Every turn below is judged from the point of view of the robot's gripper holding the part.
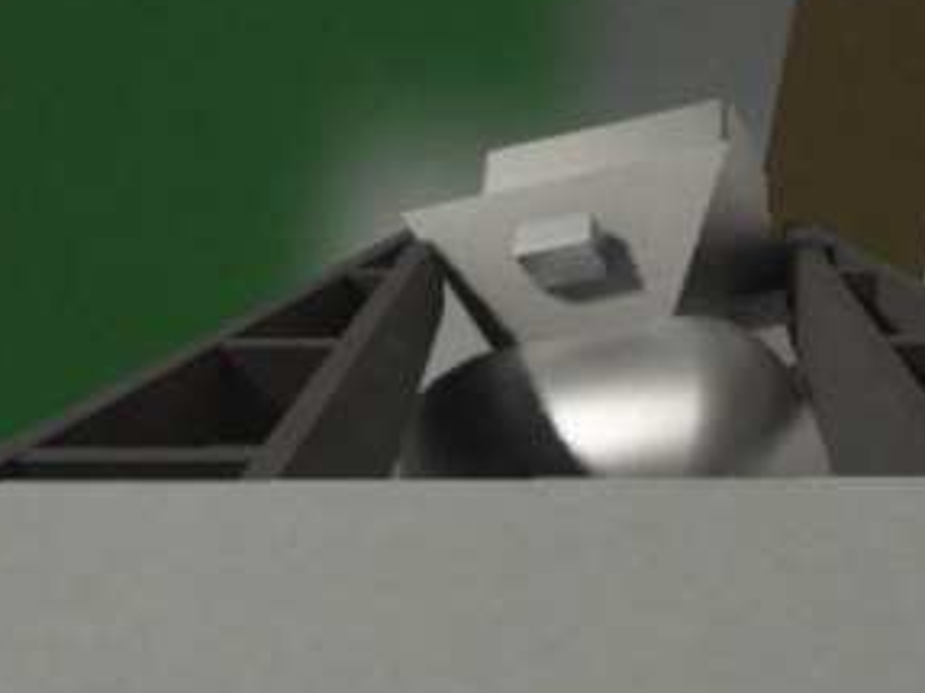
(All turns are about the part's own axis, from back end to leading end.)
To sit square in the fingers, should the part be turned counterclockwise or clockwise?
clockwise

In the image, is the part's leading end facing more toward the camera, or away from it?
away
